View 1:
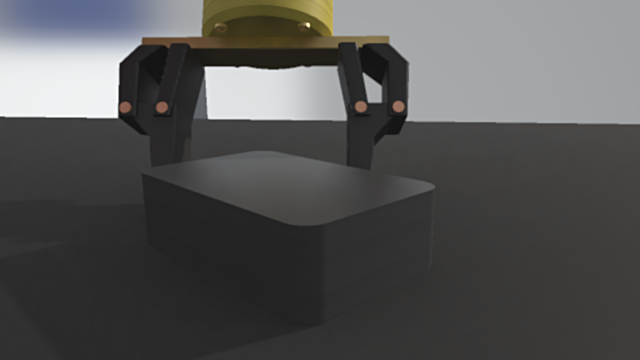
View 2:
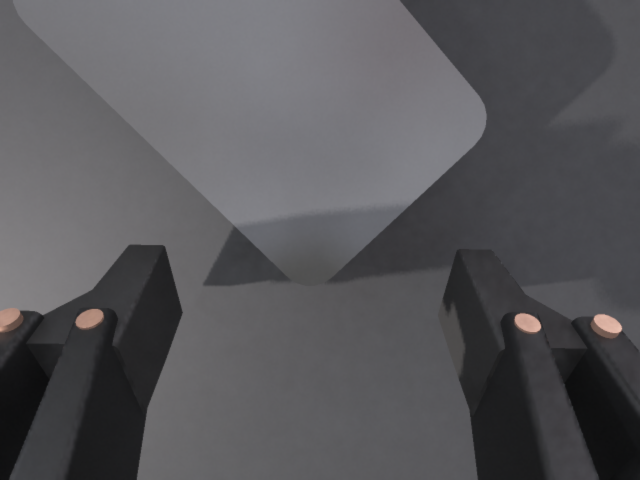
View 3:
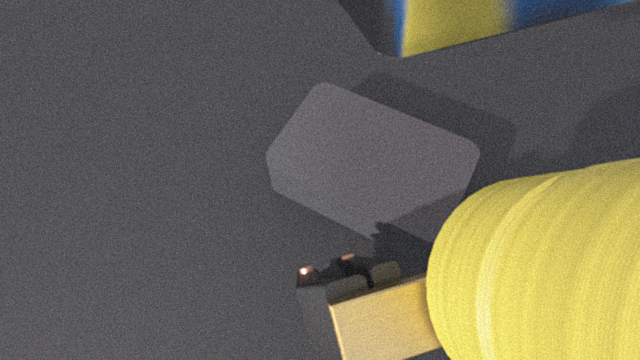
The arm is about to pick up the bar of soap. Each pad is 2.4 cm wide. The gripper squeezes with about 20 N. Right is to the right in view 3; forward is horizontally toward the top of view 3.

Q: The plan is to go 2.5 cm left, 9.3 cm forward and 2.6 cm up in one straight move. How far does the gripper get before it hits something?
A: About 2.5 cm
